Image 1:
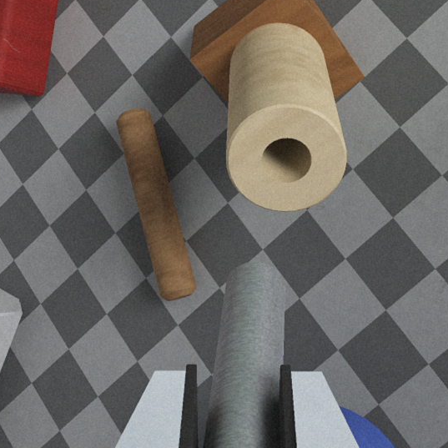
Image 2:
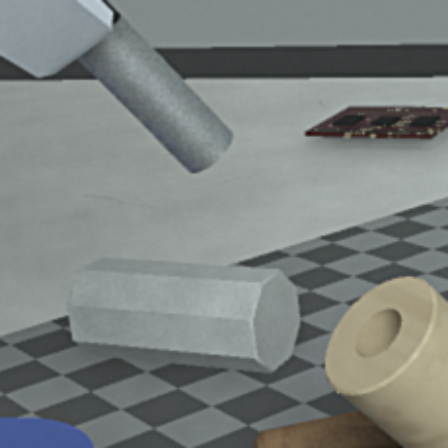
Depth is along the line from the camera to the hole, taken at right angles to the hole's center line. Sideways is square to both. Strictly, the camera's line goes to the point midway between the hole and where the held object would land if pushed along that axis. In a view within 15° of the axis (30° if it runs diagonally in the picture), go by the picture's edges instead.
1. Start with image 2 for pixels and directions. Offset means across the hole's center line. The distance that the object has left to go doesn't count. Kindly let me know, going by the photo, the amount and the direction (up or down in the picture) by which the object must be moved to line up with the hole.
Down, 2.7 mm

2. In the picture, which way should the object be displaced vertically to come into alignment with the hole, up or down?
Down

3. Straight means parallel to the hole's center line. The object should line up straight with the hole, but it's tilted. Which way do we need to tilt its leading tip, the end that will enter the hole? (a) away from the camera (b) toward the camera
a

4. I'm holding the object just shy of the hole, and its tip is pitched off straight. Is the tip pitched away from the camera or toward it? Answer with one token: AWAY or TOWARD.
TOWARD

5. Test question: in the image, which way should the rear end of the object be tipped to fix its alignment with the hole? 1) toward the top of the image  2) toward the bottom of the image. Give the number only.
2

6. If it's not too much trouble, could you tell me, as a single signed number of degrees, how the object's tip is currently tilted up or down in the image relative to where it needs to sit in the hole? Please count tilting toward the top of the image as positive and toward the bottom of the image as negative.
-3°

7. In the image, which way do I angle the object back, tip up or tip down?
Tip up

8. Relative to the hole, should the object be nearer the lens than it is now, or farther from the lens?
Nearer

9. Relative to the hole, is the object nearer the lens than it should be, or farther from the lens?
Farther
